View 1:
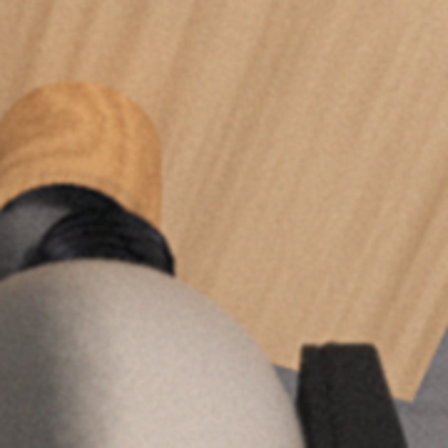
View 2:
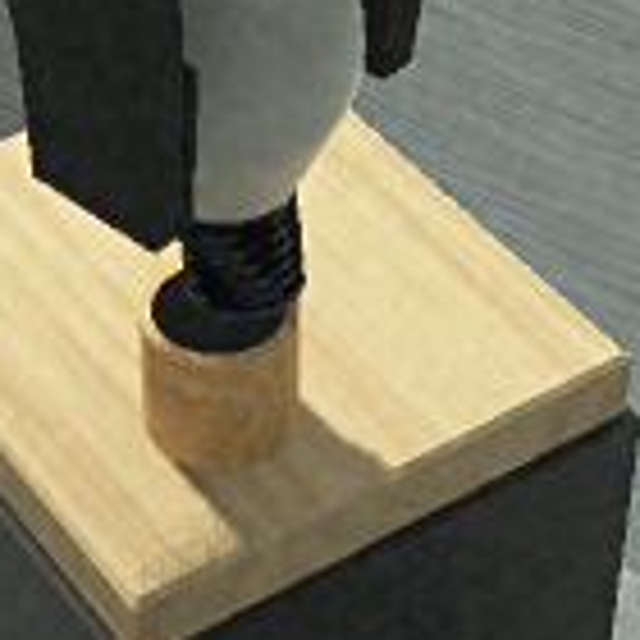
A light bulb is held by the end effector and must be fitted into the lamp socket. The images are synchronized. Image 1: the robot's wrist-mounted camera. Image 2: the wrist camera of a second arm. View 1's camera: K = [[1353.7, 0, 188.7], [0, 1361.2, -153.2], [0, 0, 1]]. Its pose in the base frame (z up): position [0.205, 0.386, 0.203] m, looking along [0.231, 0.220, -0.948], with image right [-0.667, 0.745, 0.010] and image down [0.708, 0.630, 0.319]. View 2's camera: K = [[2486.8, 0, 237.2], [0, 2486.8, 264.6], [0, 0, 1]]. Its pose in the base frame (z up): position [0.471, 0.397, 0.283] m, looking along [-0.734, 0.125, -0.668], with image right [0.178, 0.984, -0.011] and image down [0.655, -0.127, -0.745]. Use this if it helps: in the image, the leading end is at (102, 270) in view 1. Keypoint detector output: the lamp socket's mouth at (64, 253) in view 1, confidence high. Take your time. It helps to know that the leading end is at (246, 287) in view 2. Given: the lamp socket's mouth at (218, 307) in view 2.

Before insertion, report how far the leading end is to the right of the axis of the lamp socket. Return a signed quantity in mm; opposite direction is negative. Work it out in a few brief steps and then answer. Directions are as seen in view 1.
Leading end at (102, 270), lamp socket at (64, 253)
Gap along the axis ≈ 1.0 mm
Pushed straight in, it lands at (103, 263)
Its miss has a component of 39.7 px right
Scale that way ≈ 10.56 px/mm
Offset = 39.7 / 10.56 = 3.8 mm
Answer: +3.8
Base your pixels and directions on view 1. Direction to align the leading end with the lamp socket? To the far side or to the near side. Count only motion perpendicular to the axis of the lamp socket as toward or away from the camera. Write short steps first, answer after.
View 1: leading end at (102, 270), lamp socket at (64, 253)
View 2: leading end at (246, 287), lamp socket at (218, 307)
Let g be the gap along the axis, d the offset away from view 1's camera, and s the offset to the right in view 1
s ≈ 3.8 mm
In view 1 it looks 1.1 mm out along the axis: 0.58 g + 0.81 d - 0.02 s = 1.1
In view 2 it looks 2.2 mm out along the axis: 0.73 g - 0.49 d + 0.48 s = 2.2
Solving: g = 1.0 mm, d = 0.7 mm
Answer: Near side
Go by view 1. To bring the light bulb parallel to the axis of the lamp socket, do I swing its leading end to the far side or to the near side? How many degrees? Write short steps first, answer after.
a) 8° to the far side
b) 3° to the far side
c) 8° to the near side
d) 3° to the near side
If it were straight, the light bulb would be seen about 36° from end-on
It's seen about 28° from end-on
Its back end leans 36 - 28 = 8° to the near side, so its leading end points to the far side
Answer: c
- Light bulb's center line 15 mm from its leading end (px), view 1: (96, 359)
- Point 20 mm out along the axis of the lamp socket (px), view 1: (45, 403)
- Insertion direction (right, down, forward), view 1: [-0.01, -0.32, 0.95]
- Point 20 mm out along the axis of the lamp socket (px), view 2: (215, 169)
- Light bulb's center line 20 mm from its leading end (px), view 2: (226, 139)
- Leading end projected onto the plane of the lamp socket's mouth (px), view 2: (246, 293)
